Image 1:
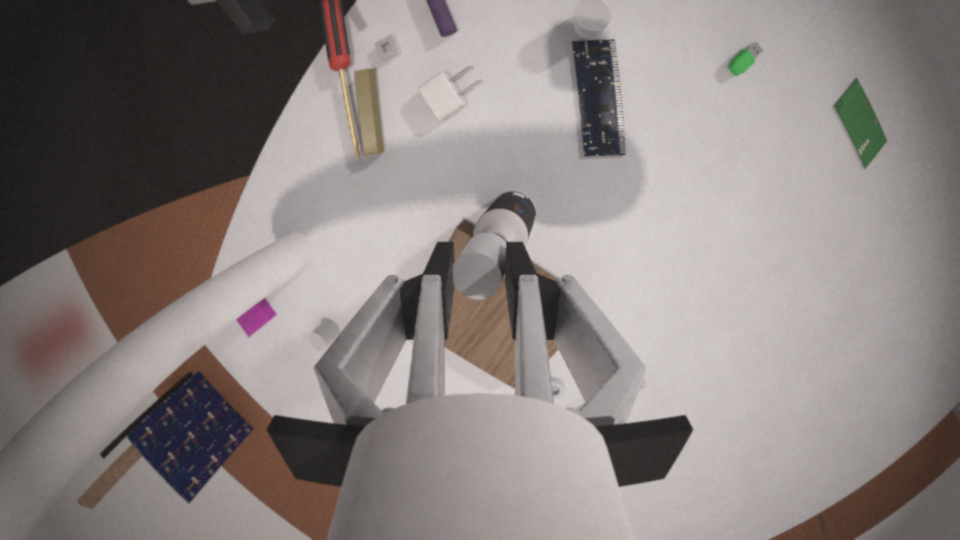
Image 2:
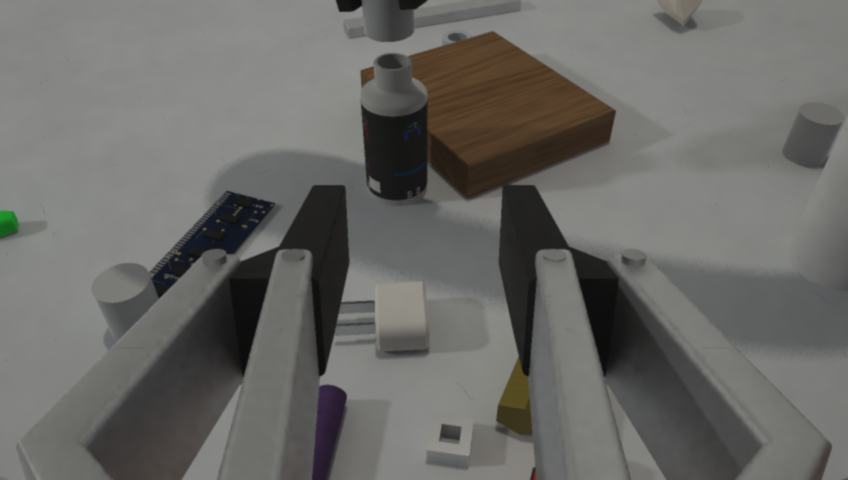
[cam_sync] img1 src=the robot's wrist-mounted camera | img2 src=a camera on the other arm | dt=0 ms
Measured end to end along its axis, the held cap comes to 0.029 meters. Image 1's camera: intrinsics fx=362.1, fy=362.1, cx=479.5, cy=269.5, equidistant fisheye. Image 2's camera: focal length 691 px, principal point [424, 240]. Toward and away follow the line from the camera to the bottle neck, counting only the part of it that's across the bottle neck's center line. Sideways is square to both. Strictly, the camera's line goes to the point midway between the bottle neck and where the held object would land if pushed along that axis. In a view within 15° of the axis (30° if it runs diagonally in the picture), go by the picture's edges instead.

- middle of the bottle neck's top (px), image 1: [494, 246]
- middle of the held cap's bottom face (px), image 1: [488, 253]
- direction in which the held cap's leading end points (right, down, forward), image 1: [0.21, -0.40, 0.89]
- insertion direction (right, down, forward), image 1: [0.24, -0.40, 0.88]
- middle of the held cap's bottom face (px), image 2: [389, 31]
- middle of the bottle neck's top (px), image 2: [392, 61]
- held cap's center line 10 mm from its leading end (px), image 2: [388, 10]
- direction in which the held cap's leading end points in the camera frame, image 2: [0.02, 0.74, 0.67]
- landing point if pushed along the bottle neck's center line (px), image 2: [390, 63]
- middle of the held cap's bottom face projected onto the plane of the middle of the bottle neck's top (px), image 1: [494, 243]
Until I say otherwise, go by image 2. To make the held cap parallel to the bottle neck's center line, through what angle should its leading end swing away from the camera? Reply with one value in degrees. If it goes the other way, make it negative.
1
